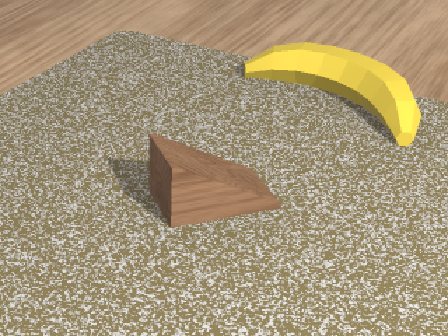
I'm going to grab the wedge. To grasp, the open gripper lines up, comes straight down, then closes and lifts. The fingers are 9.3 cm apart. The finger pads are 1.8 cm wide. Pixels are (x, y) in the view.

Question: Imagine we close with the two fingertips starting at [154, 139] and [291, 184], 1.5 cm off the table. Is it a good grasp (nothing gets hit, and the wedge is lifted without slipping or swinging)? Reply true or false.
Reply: false
